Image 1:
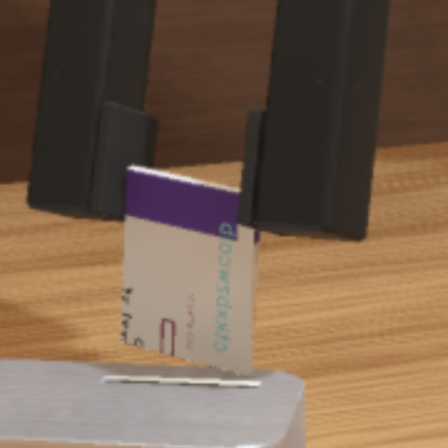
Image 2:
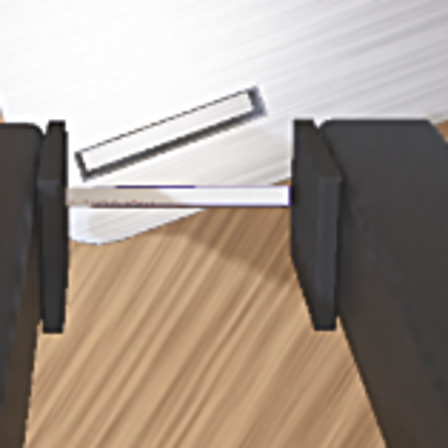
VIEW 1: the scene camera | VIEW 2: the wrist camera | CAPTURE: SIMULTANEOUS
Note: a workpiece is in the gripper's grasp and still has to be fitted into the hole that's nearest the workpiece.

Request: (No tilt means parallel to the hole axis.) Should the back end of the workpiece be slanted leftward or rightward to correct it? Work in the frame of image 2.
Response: It should be slanted rightward.

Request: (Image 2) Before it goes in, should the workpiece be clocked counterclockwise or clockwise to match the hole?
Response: counterclockwise

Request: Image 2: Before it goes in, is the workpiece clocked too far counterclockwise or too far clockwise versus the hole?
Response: clockwise

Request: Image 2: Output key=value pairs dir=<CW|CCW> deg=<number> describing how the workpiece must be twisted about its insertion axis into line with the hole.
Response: dir=CCW deg=20

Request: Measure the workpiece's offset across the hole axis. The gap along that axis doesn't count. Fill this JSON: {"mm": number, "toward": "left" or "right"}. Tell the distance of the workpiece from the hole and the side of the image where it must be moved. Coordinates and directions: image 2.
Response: {"mm": 3.6, "toward": "left"}

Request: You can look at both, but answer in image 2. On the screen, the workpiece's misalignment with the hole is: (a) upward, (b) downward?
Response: (b) downward

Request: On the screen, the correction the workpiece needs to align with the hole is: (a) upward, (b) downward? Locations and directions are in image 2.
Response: (a) upward

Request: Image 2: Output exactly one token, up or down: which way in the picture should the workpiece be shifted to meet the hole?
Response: up

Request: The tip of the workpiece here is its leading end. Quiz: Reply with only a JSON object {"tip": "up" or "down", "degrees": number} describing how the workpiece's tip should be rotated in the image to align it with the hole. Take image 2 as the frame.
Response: {"tip": "up", "degrees": 7}

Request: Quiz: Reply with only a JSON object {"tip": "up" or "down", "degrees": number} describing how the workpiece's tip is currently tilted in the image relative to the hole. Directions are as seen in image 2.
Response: {"tip": "down", "degrees": 7}
